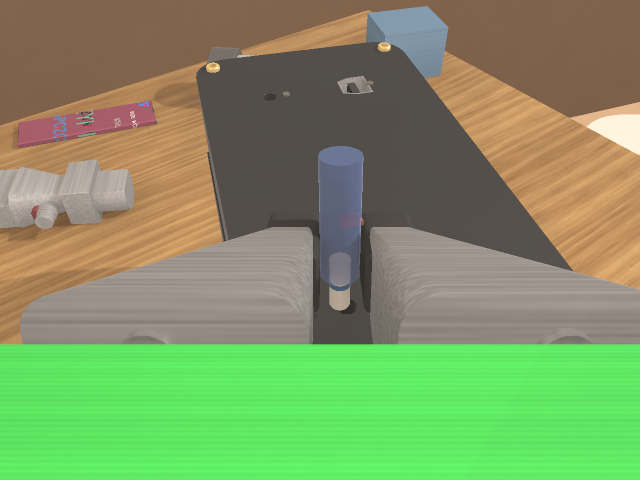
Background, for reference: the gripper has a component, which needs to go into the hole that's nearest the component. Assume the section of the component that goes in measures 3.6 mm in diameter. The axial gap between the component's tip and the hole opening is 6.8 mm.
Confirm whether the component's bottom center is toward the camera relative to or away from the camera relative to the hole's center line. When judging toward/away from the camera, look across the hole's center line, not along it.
toward
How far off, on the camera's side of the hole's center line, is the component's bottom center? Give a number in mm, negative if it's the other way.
4.9
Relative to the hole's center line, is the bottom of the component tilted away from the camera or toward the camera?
toward
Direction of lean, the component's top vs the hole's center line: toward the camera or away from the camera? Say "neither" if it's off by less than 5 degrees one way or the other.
away
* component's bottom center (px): [339, 304]
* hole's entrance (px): [346, 306]
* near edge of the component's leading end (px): [339, 311]
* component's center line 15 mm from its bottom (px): [340, 232]
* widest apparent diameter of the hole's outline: 20 px
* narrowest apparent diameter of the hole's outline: 16 px
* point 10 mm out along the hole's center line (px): [348, 271]
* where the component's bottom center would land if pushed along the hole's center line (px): [338, 327]
